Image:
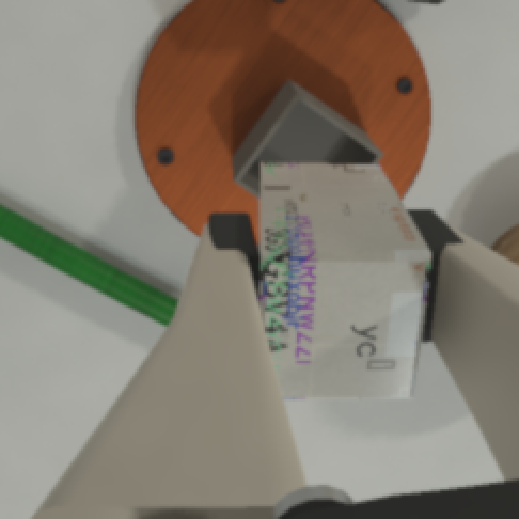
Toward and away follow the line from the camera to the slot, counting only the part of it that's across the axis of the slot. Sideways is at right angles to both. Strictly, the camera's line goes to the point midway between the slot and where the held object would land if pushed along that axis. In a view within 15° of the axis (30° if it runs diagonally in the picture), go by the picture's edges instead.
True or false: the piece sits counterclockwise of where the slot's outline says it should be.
True.
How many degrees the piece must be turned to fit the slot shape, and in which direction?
34.4° clockwise
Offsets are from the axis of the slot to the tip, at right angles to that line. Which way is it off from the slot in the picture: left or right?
Left
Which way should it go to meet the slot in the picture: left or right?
Right
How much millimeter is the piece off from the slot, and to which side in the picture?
3 mm to the left
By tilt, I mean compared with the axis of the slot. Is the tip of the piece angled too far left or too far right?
Too far right
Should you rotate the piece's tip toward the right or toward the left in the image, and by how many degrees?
Toward the left, 2.8°
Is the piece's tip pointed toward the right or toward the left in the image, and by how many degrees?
Toward the right, 2.8°
